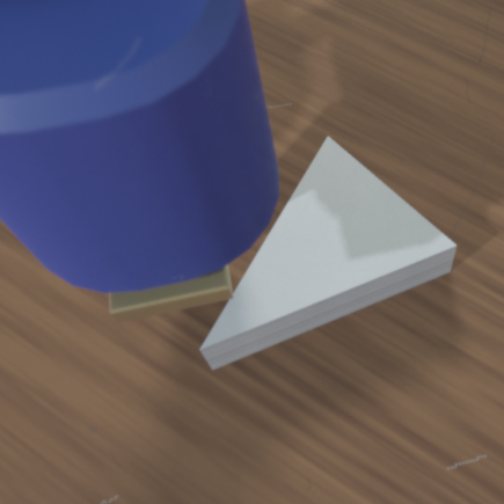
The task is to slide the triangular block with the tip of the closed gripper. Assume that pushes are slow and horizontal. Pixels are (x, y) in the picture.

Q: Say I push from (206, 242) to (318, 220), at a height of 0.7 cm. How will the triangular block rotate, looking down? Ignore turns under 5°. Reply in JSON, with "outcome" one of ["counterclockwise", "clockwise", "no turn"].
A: {"outcome": "clockwise"}
